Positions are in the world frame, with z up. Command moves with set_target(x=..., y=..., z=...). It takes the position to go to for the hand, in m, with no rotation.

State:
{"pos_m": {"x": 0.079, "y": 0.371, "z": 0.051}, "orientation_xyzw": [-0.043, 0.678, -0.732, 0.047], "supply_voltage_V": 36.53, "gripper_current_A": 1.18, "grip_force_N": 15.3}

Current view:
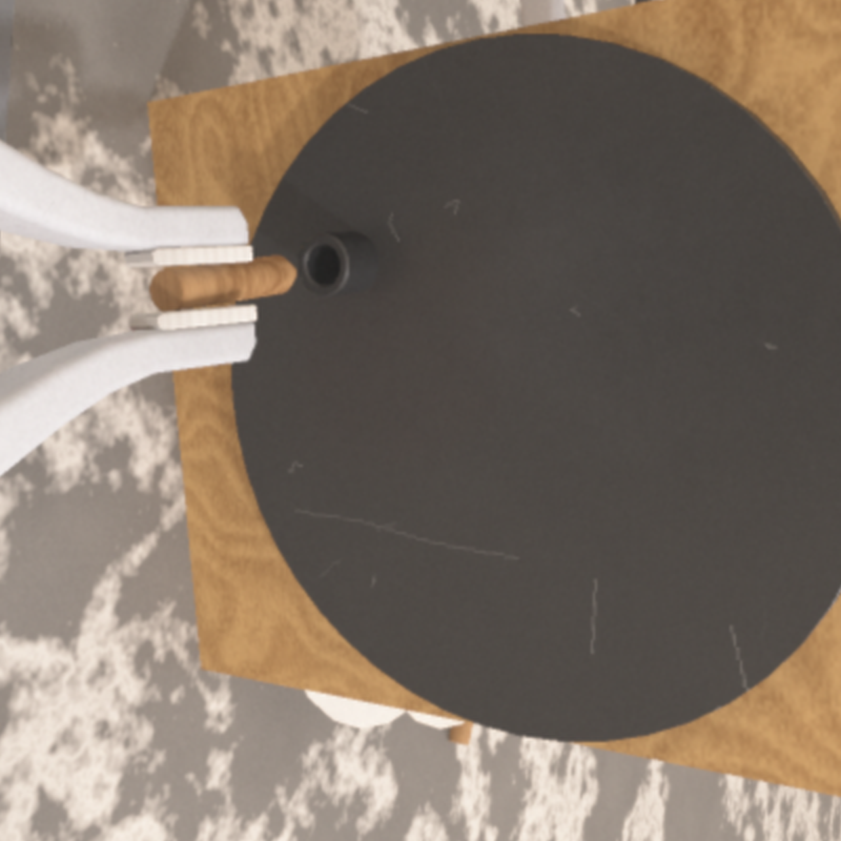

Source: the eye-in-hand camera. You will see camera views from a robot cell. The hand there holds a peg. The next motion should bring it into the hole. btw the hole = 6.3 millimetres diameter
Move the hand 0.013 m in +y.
set_target(x=0.079, y=0.384, z=0.051)
